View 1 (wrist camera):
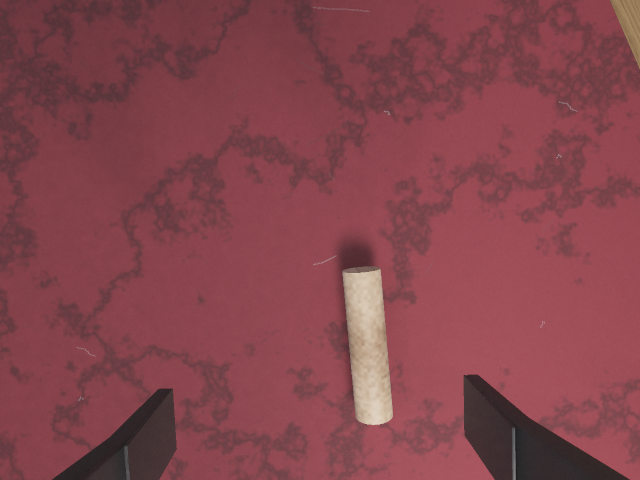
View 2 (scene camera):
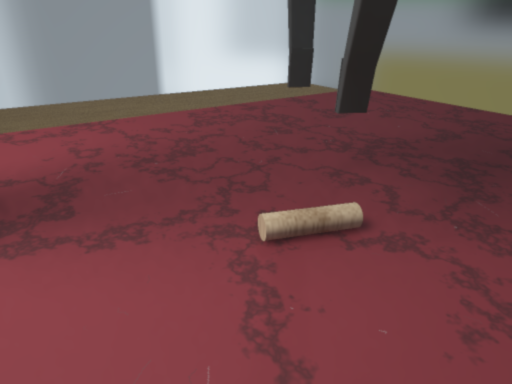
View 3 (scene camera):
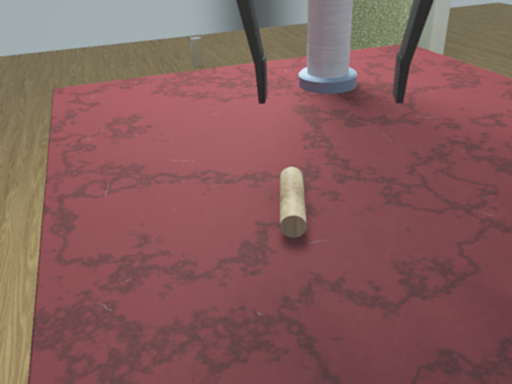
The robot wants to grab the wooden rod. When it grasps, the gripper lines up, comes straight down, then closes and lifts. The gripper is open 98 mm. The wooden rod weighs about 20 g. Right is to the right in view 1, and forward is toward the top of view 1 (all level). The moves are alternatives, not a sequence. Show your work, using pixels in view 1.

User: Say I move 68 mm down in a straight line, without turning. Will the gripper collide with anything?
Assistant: Path of the gripper's tip: [320, 411] to [317, 346]
Height above the table: 108 mm to 40 mm
Nothing is in the way.
Answer: No.

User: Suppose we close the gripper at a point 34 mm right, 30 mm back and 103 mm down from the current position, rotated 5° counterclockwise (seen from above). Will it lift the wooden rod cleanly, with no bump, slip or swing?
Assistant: Open fingertips: [291, 385] and [453, 365]
Their height above the table: 5 mm
Way in: clear.
The fingers overlap it by 17 mm from their tips.
Width at the pads: 21 mm
Once gripped, the pads press on it head-on.
Weight: about 20 g
Center of mass: [367, 343], 22 mm horizontally from the middle of where it's gripped
The pads can hold that.
Answer: Yes

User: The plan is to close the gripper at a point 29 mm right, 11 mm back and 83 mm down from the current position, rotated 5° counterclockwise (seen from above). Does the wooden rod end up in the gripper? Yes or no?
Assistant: Open fingertips: [281, 367] and [458, 345]
Their height above the table: 25 mm
Way in: clear.
Between the pads: nothing. They close 3 mm short of it.
Answer: No

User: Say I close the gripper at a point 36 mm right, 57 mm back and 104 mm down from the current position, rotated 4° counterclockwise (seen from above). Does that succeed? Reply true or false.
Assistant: Open fingertips: [295, 426] and [455, 408]
Their height above the table: 4 mm
Way in: clear.
The fingers overlap it by 18 mm from their tips.
Width at the pads: 21 mm
Once gripped, the pads press on it head-on.
Weight: about 20 g
Center of mass: [367, 343], 42 mm horizontally from the middle of where it's gripped
The pads can hold that.
Answer: true

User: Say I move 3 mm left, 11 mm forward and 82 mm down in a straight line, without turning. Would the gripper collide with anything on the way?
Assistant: Path of the gripper's tip: [320, 411] to [311, 316]
Height above the table: 108 mm to 26 mm
Nothing is in the way.
Answer: No.

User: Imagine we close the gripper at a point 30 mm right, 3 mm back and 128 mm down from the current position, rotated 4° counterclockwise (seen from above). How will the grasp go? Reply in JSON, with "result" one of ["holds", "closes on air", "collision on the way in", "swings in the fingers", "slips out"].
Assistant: Open fingertips: [288, 327] and [435, 311]
Their height above the table: -20 mm
Way in: a finger hits the table at [283, 320].
Answer: {"result": "collision on the way in"}

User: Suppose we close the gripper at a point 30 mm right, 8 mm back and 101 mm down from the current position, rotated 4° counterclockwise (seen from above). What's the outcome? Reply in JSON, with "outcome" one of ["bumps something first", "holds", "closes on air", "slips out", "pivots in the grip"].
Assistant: Open fingertips: [284, 350] and [448, 331]
Their height above the table: 7 mm
Way in: clear.
The fingers overlap it by 15 mm from their tips.
Width at the pads: 21 mm
Once gripped, the pads press on it head-on.
Weight: about 20 g
Center of mass: [367, 343], 0 mm horizontally from the middle of where it's gripped
The pads can hold that.
Answer: {"outcome": "holds"}

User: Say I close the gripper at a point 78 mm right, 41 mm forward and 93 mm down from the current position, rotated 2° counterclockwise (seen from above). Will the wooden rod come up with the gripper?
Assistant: Open fingertips: [368, 266] and [540, 252]
Their height above the table: 15 mm
Way in: a finger hits the wooden rod at [364, 286].
Answer: No.
